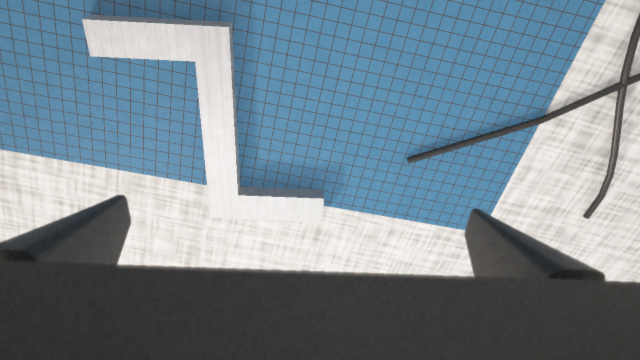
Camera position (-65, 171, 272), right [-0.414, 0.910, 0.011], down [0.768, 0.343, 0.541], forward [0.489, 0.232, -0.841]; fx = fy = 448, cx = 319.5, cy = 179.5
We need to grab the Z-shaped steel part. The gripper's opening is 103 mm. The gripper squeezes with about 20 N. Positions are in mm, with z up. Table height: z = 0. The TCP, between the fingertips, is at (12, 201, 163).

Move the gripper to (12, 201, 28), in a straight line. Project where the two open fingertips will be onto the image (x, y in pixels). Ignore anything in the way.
(214, 63) and (398, 73)

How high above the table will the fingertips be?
28 mm

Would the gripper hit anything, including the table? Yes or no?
No

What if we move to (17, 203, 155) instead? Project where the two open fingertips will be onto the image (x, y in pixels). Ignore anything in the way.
(138, 208) and (455, 220)

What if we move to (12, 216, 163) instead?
(178, 224) and (507, 237)

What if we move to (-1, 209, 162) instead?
(165, 183) and (512, 197)

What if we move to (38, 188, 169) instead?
(61, 268) and (390, 279)

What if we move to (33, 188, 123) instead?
(120, 177) and (381, 187)

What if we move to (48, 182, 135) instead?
(85, 217) and (354, 227)

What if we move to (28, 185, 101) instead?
(133, 139) and (374, 150)
